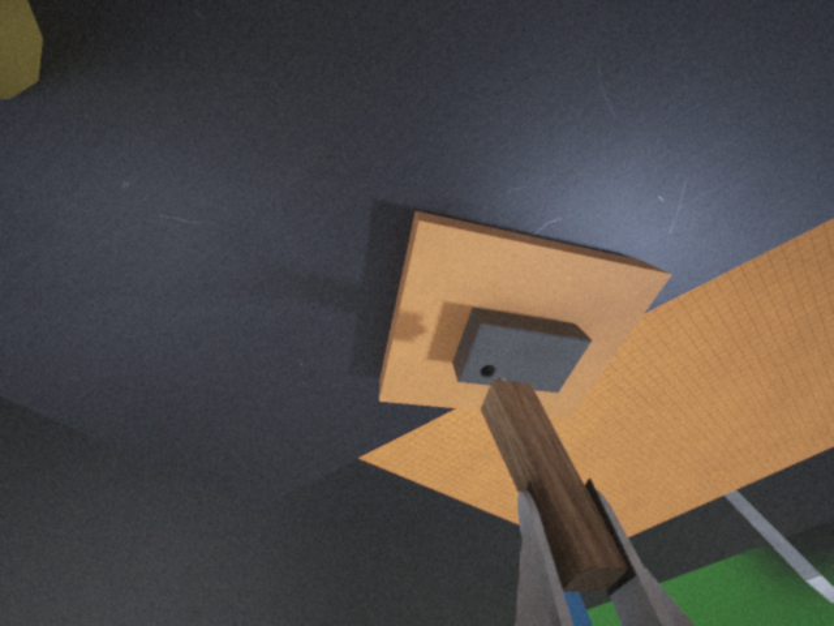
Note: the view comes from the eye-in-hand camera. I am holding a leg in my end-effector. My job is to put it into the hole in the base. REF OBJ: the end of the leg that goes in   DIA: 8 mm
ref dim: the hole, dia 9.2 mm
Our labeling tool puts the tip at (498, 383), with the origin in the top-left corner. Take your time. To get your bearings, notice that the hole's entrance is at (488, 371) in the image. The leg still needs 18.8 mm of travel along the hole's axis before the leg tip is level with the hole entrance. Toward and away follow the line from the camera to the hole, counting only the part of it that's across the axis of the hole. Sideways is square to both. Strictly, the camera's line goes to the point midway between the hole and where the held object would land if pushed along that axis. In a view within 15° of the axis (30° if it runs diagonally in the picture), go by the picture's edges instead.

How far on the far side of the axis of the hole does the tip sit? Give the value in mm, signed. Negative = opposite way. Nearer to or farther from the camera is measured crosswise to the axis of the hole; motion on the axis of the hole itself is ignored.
-9

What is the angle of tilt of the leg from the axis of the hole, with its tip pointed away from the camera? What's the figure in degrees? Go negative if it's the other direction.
4

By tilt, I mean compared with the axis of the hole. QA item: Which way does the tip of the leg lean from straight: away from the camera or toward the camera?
The tip leans 4° away from the camera.

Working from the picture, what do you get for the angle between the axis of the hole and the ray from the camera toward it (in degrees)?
46°

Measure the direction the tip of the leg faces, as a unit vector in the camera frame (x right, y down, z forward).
[-0.07, -0.45, 0.89]

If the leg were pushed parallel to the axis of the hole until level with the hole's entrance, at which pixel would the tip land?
(487, 359)

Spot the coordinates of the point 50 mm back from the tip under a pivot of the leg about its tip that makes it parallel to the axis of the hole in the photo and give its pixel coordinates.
(542, 481)

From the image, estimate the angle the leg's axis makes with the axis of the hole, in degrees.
4°
